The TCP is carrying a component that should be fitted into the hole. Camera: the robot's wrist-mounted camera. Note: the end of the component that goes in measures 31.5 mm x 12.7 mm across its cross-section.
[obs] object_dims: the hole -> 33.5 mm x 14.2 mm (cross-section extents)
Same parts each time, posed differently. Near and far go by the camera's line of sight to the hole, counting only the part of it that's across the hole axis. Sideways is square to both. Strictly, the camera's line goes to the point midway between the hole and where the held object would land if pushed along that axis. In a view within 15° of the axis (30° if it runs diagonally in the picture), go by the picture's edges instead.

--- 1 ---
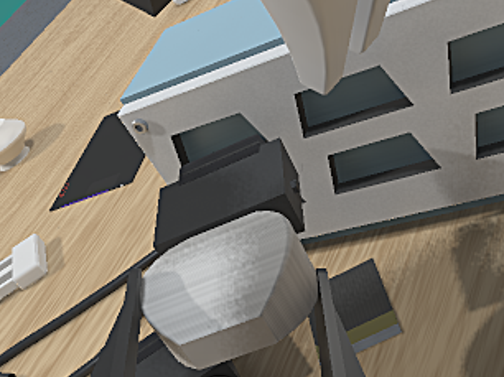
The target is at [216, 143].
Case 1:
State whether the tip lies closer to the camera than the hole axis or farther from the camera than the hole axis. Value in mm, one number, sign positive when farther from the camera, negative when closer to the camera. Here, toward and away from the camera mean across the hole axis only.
-6.9
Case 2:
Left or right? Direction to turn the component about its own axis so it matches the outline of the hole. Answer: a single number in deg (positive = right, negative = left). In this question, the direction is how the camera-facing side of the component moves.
-3.5
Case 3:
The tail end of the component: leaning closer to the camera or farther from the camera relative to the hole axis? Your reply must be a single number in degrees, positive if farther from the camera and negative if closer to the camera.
-13.0
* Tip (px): [228, 166]
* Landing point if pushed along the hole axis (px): [242, 136]

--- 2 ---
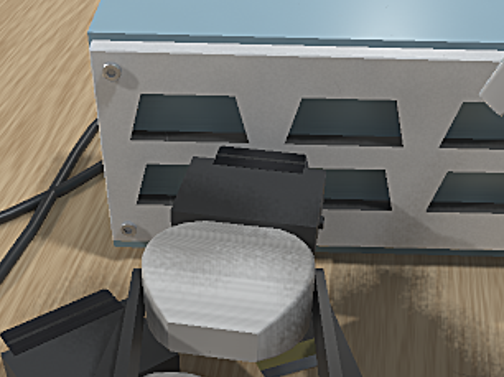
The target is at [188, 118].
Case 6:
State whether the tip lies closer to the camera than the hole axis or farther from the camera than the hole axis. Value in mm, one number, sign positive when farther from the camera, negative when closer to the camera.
11.7
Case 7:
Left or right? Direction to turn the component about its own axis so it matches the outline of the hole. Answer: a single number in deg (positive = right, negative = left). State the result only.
0.0
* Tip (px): [262, 168]
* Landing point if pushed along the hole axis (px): [262, 162]

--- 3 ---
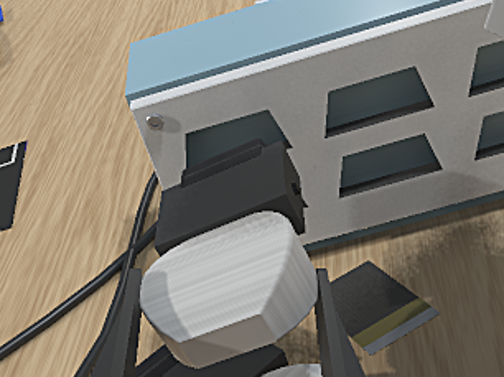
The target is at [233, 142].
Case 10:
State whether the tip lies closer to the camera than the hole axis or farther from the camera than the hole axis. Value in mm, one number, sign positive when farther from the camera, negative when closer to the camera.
1.1
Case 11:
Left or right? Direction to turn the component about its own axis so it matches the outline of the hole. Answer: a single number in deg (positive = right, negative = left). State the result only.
10.0
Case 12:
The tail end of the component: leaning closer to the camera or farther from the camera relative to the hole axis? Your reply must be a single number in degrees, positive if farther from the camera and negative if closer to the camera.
1.7
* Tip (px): [230, 170]
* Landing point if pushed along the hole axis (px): [227, 146]

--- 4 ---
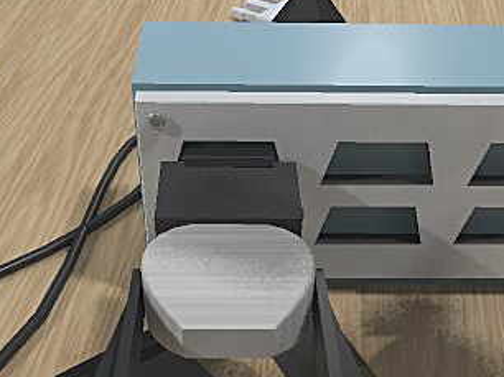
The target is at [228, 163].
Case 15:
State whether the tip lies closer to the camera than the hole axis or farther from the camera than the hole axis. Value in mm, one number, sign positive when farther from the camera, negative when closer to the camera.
0.0
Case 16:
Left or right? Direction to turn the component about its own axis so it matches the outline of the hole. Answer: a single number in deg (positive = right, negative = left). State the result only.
0.0
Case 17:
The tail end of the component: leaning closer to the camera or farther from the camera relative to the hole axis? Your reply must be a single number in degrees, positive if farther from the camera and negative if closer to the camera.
0.0
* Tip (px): [228, 166]
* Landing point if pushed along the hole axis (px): [228, 163]

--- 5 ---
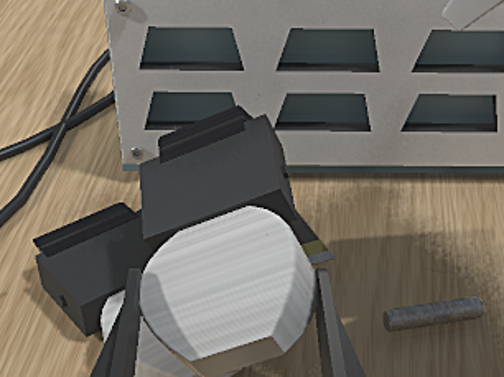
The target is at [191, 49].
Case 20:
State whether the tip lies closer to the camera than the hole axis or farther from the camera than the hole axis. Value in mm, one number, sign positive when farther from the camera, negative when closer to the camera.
1.9
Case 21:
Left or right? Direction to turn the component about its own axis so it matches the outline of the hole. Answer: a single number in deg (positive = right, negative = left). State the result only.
24.0
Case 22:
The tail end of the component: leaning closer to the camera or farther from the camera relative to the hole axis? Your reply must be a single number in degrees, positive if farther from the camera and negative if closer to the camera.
9.7
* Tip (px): [208, 135]
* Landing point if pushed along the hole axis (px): [211, 56]

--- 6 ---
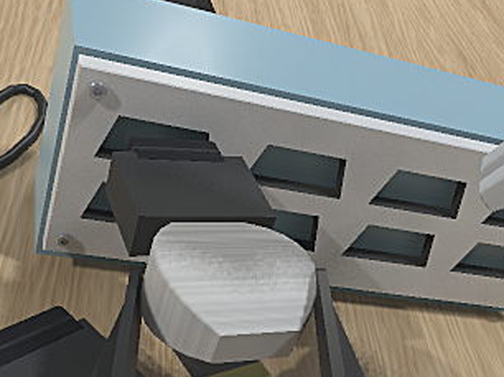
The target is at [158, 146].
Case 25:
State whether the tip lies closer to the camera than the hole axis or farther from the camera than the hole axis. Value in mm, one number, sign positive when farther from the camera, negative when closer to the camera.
1.0
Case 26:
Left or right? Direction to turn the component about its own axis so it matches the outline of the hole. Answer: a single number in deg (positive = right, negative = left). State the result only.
2.4
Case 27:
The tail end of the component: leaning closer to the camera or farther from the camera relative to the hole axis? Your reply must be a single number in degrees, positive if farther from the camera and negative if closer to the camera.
3.6
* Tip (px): [167, 157]
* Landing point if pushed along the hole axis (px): [165, 147]

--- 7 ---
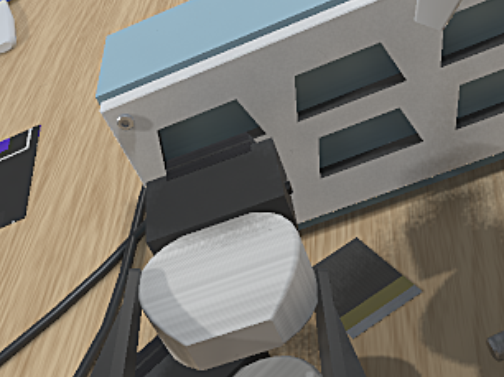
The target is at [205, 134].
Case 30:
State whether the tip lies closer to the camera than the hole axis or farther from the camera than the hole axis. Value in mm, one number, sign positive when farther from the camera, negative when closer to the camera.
-1.1
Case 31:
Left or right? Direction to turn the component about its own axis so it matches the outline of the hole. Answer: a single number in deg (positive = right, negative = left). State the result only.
-2.2
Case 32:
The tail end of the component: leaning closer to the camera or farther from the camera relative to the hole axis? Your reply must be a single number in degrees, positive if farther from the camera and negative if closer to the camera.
0.8
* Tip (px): [214, 163]
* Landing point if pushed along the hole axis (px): [213, 131]
